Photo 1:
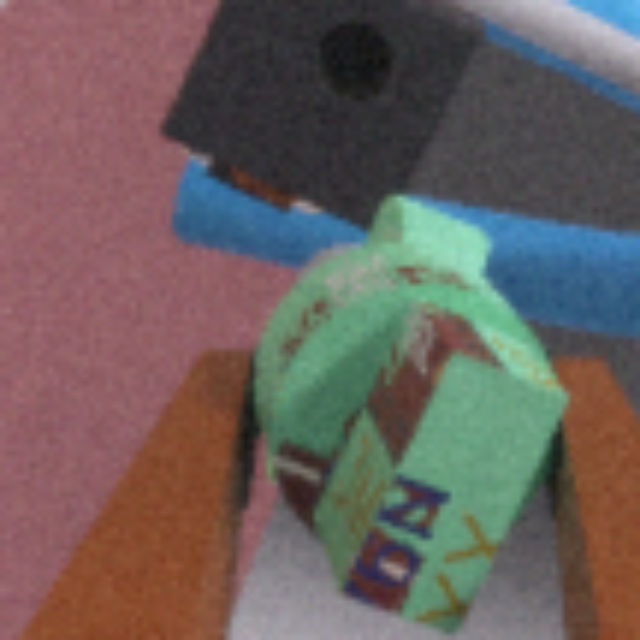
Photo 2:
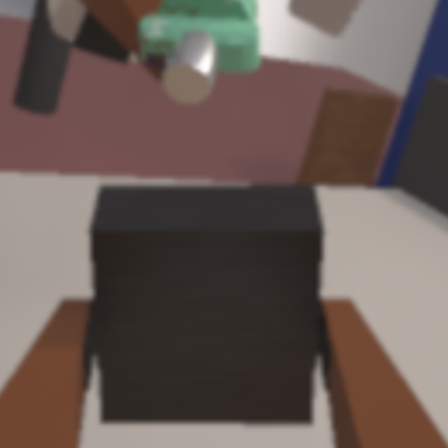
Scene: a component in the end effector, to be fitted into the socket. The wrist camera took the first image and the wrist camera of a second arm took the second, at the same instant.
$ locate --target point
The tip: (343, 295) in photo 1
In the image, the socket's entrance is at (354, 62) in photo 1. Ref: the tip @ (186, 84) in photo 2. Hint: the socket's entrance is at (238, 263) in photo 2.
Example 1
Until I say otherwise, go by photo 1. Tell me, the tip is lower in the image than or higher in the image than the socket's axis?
lower

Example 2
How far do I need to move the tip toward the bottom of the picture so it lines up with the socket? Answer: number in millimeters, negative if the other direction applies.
-13

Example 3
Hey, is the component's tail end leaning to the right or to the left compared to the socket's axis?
right

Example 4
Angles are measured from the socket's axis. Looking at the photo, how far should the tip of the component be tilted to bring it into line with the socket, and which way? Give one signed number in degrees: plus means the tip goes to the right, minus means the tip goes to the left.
12°

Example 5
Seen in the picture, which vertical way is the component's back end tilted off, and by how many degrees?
Up, 4°

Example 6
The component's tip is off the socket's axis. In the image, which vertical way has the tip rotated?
Down

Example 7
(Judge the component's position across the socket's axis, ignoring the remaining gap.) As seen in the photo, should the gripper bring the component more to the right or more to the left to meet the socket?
It should bring it more to the left.
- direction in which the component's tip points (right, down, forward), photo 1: [-0.19, -0.11, 0.98]
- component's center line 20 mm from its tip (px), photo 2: (199, 44)
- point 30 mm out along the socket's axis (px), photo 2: (235, 183)
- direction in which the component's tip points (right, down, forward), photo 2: [-0.15, 0.55, -0.82]
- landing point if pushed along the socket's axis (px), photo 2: (176, 231)
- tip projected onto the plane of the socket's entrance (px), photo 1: (362, 142)
